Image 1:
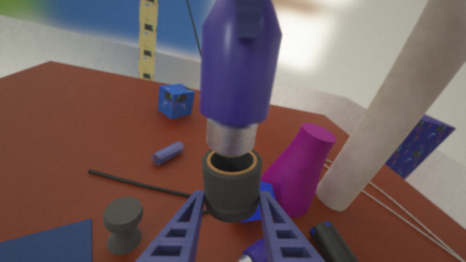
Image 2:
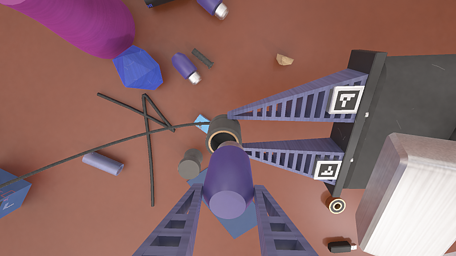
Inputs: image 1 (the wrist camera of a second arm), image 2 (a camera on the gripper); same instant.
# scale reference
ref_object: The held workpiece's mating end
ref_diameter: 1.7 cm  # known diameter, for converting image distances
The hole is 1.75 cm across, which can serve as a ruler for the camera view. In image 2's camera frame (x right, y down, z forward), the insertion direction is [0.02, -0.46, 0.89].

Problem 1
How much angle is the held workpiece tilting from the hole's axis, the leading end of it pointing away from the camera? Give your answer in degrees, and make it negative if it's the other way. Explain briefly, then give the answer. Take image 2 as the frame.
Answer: Leading end at (230, 151)
30 mm back along its center line: (228, 181)
If it were straight, that would be at (230, 186)
The difference has a component of 4.5 px nearer to the camera
At about 1.59 px/mm, that's 4.5 / 1.59 = 2.8 mm
Its rear end leans asin(2.8 / 30) = 5° that way, so its leading end points further from the camera
So: 5
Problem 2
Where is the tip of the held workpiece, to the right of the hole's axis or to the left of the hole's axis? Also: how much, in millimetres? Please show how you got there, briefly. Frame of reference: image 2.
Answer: Leading end at (230, 151), hole at (223, 144)
Gap along the axis ≈ 7.5 mm
Pushed straight in, it lands at (230, 144)
Its miss has a component of 7.0 px to the right
Scale that way ≈ 1.52 px/mm
Offset = 7.0 / 1.52 = 4.6 mm
So: right, 4.6 mm
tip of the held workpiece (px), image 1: (229, 148)
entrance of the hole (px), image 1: (231, 158)
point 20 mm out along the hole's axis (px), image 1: (232, 111)
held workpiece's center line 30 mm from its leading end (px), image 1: (239, 60)
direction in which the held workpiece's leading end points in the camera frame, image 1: [-0.10, 0.90, 0.42]
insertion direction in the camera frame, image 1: [0.00, 0.90, 0.44]
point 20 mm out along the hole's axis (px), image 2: (222, 162)
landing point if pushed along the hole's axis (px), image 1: (229, 165)
